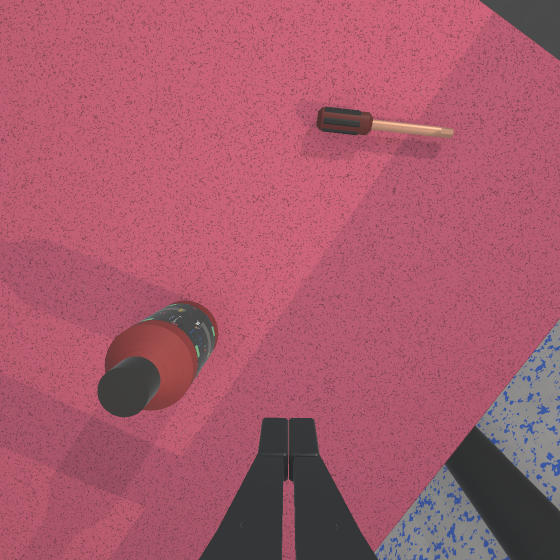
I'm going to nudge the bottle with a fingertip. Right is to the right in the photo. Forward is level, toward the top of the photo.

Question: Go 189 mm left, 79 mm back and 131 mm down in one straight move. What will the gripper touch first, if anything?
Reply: Nothing
